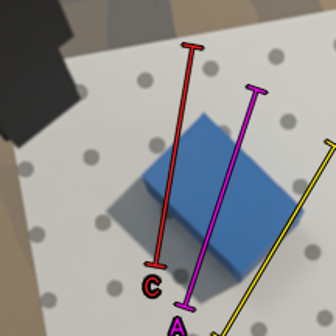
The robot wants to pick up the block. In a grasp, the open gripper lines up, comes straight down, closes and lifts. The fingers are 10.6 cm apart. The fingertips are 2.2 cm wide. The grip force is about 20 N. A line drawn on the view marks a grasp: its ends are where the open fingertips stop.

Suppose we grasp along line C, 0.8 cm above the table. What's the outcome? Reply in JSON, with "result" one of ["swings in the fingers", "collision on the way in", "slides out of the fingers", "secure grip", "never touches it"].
{"result": "slides out of the fingers"}
